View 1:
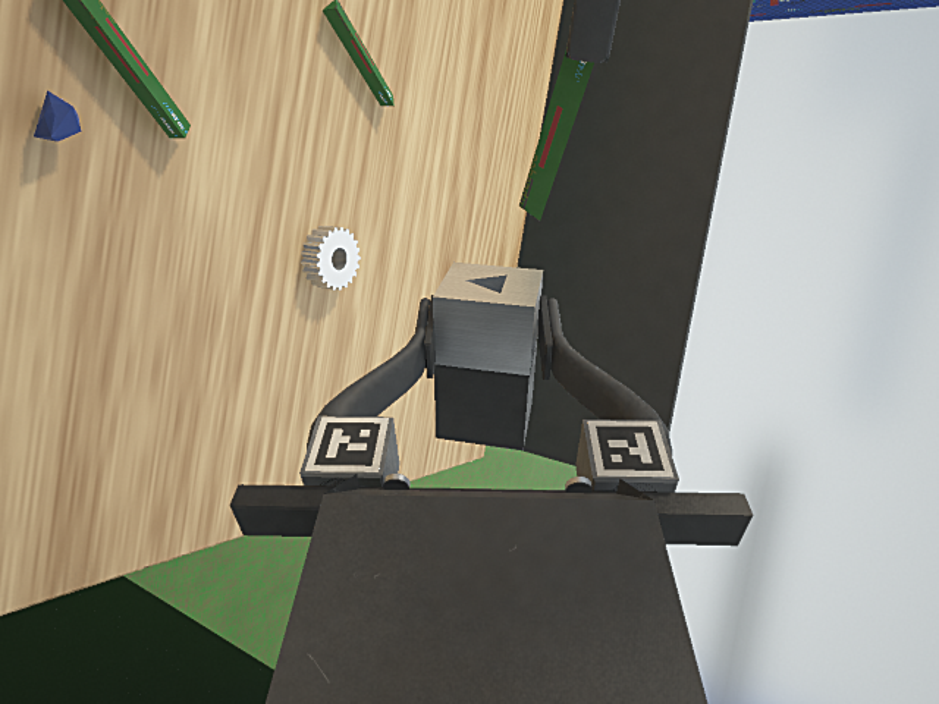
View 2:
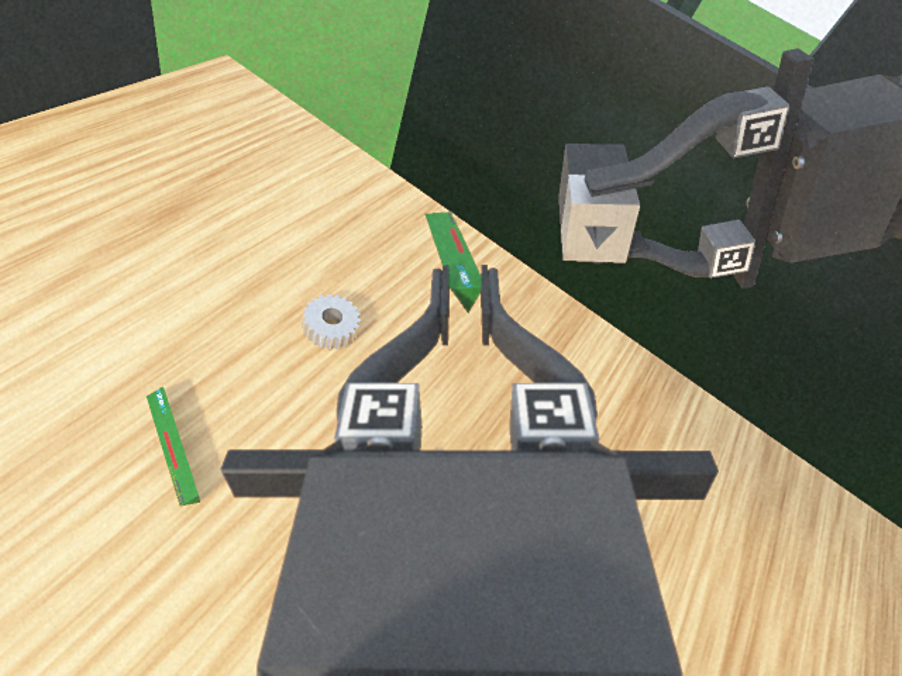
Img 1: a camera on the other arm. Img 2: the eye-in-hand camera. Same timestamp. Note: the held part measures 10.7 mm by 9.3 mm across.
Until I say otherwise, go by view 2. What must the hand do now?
Swing the held part's back end 15° to the left and 13° away from the viewer, pivoting on its leading end. Move the held part 64 mm to the right and 9 mm away from the viewer. Then guide it straight in.
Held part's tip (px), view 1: x=534, y=211
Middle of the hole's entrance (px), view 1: x=490, y=282
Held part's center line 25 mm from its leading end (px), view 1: x=553, y=151
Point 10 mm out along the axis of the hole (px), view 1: x=492, y=249
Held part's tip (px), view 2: x=438, y=219
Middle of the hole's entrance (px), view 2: x=599, y=234
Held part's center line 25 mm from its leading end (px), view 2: x=447, y=243
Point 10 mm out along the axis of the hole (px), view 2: x=602, y=249
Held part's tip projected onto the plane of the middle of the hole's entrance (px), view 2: x=438, y=216
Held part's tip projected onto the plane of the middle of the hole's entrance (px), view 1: x=533, y=216
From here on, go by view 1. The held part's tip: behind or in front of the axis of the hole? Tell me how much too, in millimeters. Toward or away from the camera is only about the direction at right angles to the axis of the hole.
Behind, 64 mm
